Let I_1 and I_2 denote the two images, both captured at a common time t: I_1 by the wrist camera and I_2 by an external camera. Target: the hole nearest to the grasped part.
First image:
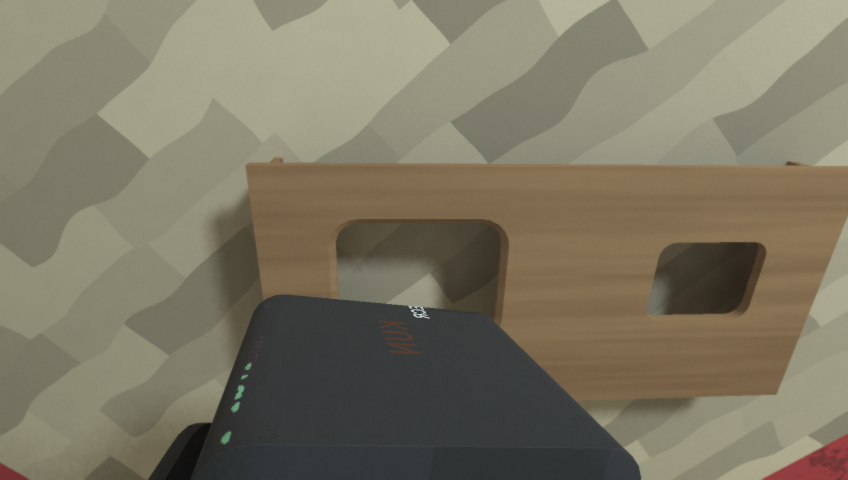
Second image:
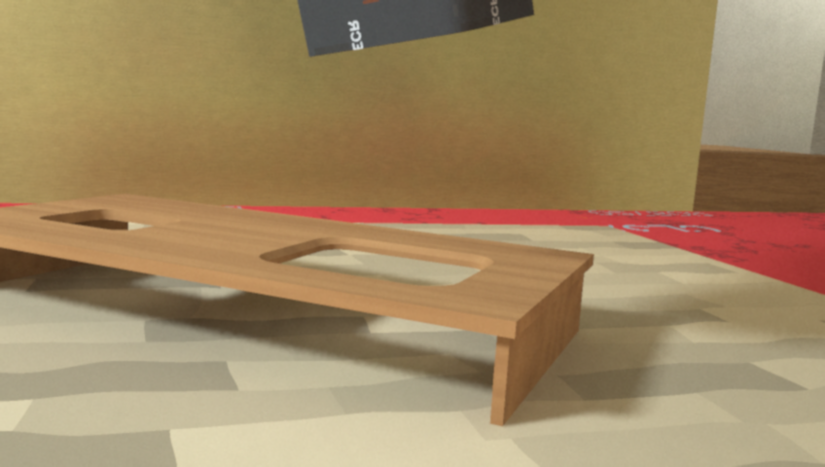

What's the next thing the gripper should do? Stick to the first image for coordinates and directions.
Swing the grasped part's tail end 10 degrees left and 11 degrees away from the camera, pivoting on its leading end. Twist it 11 degrees counterclockwise, as seen from its tail end. Move the grasped part 12.7 mm right and 8.9 mm away from the camera. Then guide it straight in.

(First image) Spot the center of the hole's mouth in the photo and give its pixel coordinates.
(419, 285)

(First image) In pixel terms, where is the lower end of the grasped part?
(372, 394)

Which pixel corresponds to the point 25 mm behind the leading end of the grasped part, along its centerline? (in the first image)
(390, 476)

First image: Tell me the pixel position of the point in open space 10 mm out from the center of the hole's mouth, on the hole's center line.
(420, 300)

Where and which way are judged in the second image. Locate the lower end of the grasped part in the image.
(421, 35)

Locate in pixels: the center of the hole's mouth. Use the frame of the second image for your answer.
(379, 258)

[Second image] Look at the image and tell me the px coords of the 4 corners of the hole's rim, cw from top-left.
(254, 258), (333, 236), (494, 258), (440, 287)

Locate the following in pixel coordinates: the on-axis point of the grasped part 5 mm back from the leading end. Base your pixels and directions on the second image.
(418, 16)

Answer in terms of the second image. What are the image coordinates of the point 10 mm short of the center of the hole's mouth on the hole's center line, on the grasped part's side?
(381, 224)

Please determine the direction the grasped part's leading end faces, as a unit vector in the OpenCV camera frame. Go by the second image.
[0.18, 0.94, 0.28]

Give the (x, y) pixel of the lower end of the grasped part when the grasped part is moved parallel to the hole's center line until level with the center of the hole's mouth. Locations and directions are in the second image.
(407, 269)

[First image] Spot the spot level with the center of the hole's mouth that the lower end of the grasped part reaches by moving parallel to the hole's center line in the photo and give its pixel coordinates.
(381, 263)
